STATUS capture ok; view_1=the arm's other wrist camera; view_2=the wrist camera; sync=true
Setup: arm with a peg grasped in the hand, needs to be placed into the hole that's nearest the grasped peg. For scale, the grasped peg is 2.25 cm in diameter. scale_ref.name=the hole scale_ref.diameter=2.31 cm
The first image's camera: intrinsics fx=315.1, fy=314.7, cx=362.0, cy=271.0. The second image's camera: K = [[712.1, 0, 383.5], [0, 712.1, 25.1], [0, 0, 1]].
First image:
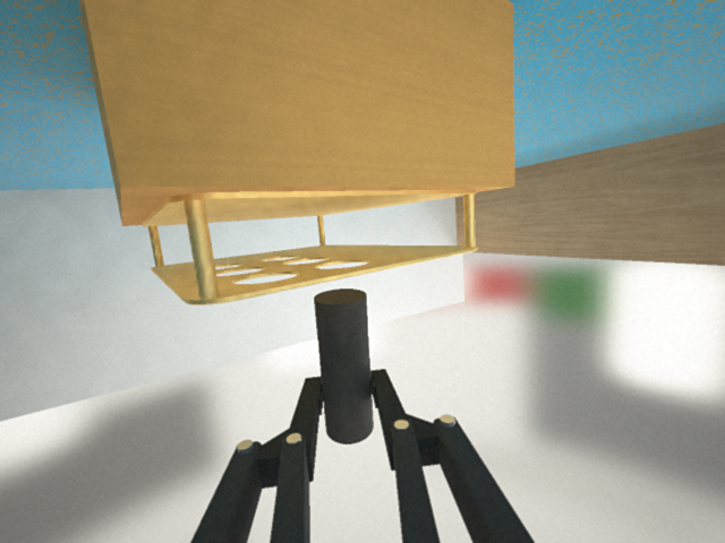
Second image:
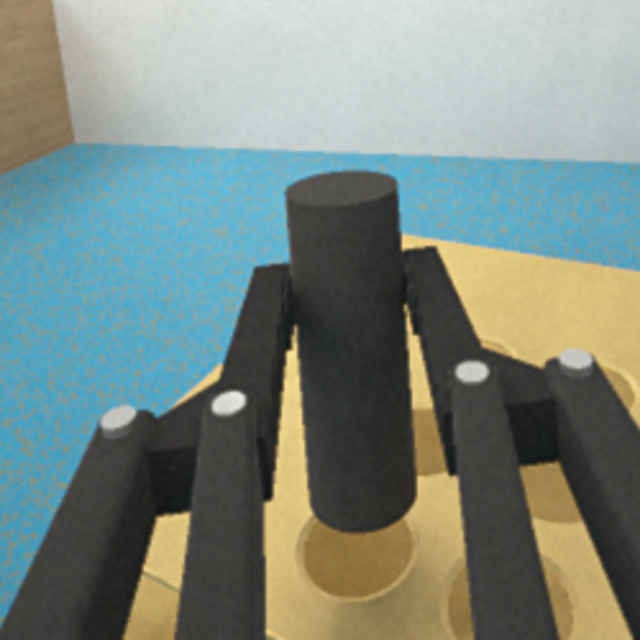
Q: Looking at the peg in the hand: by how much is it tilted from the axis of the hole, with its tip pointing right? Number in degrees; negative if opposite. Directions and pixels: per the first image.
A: +1.4
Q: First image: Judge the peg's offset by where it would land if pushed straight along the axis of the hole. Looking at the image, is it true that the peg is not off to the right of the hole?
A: Yes
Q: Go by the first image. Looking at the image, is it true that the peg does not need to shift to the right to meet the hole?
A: No
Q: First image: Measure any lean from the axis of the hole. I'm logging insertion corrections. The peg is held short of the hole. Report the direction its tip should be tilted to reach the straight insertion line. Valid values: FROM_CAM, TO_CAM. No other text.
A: FROM_CAM
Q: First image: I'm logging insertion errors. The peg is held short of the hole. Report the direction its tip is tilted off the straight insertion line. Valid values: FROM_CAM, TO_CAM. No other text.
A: TO_CAM
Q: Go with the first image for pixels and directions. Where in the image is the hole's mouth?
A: (342, 267)
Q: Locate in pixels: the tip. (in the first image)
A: (340, 295)
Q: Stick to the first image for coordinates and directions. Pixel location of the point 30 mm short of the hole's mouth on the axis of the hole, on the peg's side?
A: (349, 335)
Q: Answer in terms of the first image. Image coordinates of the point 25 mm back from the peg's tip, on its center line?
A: (344, 349)
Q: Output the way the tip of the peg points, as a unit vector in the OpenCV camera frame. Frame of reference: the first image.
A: [-0.05, -0.97, -0.22]
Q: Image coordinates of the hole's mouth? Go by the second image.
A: (357, 542)
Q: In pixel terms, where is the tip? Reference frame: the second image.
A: (363, 490)
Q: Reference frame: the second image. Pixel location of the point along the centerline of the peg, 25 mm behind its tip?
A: (355, 374)
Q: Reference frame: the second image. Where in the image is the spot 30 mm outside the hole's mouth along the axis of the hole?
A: (344, 412)
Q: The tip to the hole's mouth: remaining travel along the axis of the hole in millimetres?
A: 11.9 mm
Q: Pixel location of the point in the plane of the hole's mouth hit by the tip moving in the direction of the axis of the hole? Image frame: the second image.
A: (368, 541)
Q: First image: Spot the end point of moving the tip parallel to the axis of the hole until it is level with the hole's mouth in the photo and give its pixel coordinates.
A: (337, 268)
